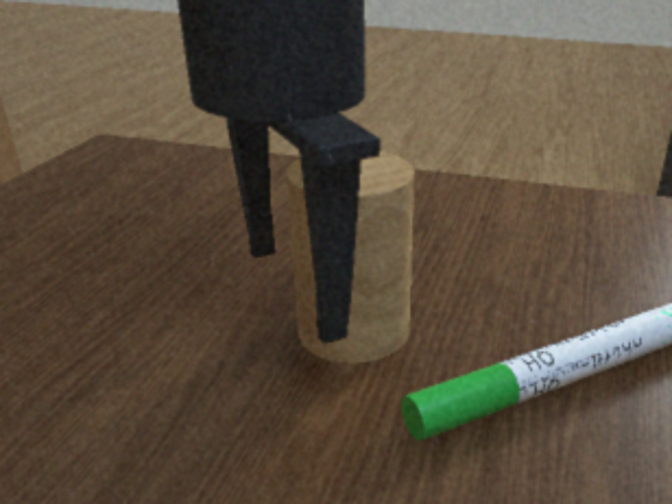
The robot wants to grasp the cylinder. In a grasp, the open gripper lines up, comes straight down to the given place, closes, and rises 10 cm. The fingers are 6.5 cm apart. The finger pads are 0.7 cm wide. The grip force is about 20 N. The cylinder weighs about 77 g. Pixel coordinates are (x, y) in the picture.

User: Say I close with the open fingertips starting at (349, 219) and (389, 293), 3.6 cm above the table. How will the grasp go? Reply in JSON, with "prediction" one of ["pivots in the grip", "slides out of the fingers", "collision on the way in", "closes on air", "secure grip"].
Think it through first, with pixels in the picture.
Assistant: Way in: clear.
The fingers overlap it by 3.7 cm from their tips.
Width at the pads: 4.6 cm
Once gripped, the pads press on it about 10° from head-on.
Weight: about 77 g
Center of mass: (352, 255), 0.7 cm horizontally from the middle of where it's gripped
The pads can hold that.
Answer: {"prediction": "secure grip"}
